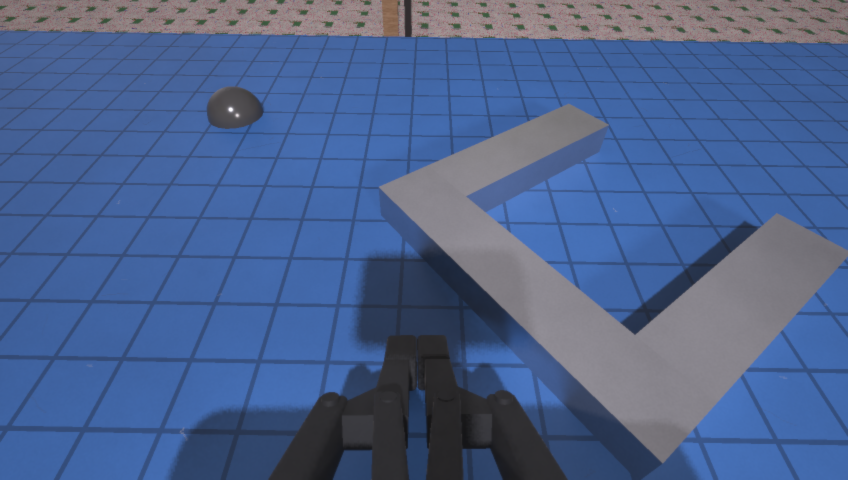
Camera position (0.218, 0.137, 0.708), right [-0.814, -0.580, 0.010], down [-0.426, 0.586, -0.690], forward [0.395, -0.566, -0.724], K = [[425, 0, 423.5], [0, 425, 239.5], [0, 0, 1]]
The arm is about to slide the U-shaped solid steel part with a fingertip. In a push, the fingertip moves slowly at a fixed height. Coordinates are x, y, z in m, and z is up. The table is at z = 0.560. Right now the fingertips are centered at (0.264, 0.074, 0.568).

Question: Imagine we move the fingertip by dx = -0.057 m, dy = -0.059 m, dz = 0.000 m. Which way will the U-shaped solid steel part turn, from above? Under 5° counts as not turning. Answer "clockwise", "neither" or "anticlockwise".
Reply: anticlockwise

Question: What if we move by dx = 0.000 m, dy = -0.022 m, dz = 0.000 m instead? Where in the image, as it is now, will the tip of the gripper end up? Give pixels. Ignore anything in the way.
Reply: (450, 310)

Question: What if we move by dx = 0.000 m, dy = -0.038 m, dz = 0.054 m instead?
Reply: (485, 180)
